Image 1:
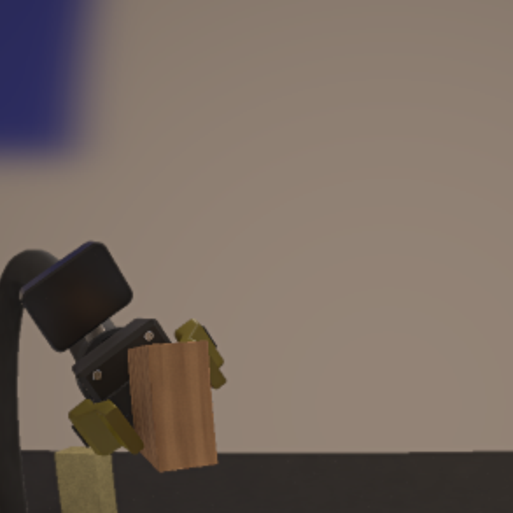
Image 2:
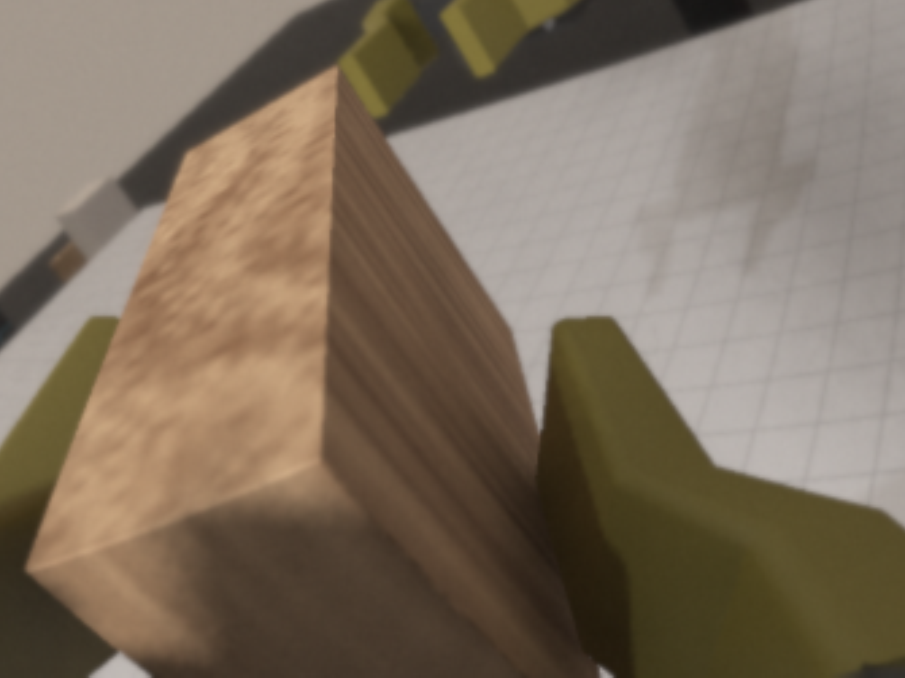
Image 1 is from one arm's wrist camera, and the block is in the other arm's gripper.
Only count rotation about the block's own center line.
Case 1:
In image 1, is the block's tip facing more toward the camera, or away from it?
Toward

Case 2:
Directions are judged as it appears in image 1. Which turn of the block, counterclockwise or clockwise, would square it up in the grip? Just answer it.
Counterclockwise

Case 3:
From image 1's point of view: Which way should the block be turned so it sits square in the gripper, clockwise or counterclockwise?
Counterclockwise
